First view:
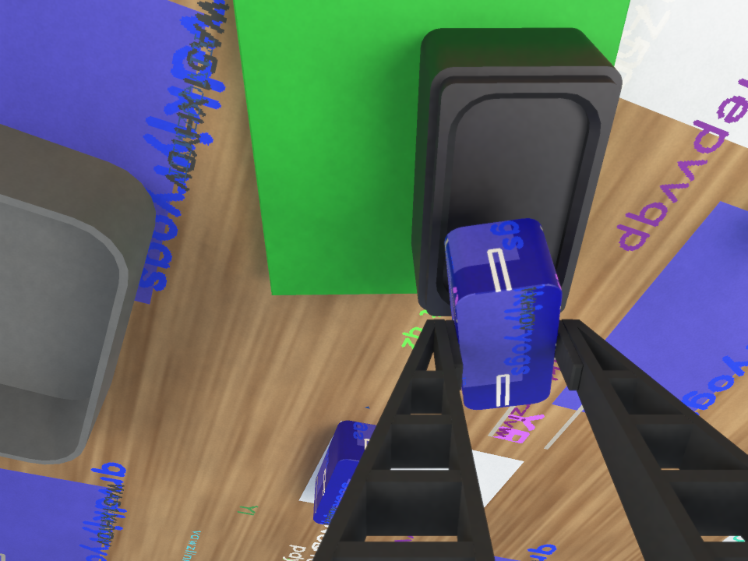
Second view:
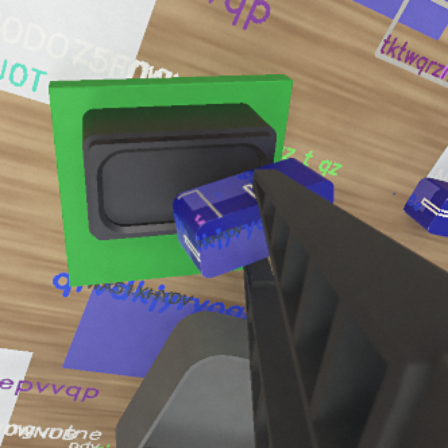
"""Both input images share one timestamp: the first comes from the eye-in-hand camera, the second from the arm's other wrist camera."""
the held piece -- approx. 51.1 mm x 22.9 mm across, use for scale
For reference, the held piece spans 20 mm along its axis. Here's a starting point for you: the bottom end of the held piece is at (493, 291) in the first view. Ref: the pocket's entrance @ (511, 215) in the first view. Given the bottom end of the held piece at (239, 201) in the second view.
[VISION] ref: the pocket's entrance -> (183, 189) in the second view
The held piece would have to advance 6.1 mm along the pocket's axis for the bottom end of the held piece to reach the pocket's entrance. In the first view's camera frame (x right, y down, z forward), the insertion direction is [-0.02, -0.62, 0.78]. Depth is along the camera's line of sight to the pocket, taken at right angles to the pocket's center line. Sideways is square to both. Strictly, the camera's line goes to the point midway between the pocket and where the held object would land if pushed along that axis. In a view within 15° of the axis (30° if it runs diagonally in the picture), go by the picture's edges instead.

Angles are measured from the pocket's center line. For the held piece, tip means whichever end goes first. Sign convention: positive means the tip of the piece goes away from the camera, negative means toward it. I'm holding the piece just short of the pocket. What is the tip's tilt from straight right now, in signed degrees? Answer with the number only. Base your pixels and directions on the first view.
-11
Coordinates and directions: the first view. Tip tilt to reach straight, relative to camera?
11° away from the camera.
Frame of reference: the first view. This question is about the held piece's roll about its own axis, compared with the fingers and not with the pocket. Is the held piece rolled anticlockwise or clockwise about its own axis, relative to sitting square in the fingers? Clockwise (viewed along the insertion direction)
Anticlockwise
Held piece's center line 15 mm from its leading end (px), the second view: (260, 221)
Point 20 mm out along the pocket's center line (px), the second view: (196, 218)
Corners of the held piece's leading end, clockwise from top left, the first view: (443, 229), (542, 215), (533, 340), (454, 350)
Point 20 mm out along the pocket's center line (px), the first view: (528, 263)
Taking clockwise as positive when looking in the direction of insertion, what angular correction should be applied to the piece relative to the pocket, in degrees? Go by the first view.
9°
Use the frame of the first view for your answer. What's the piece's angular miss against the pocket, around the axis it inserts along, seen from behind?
9 degrees counterclockwise
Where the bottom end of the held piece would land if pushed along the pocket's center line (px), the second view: (234, 193)
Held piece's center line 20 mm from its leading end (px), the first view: (507, 355)
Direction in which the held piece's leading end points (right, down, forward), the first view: [-0.04, -0.76, 0.65]
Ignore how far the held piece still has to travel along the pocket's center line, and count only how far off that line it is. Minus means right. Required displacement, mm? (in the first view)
-9.9 mm
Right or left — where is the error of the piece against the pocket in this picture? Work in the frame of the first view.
Left
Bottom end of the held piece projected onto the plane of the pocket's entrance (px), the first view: (489, 276)
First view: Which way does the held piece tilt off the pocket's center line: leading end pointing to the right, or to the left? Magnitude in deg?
Right, 3°
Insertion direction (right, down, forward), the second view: [-0.17, -0.46, 0.87]
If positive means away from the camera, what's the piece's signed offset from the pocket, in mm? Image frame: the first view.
+17.2 mm
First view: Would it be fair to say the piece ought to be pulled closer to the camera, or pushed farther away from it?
pulled
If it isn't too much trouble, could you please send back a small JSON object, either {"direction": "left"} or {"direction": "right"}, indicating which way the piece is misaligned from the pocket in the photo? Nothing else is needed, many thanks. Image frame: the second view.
{"direction": "right"}
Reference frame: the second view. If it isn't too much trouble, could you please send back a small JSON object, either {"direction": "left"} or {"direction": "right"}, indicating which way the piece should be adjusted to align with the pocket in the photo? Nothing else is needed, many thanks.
{"direction": "left"}
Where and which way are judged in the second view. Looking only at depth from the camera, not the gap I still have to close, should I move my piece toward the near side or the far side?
Toward the near side.
